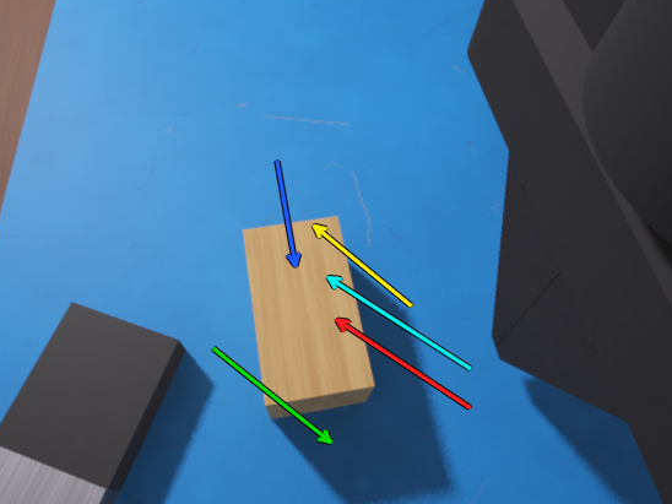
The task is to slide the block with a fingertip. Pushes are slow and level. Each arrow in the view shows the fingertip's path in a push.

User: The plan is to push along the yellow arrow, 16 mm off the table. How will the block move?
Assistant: It slides, and turns counterclockwise by about 20° (seen from above).
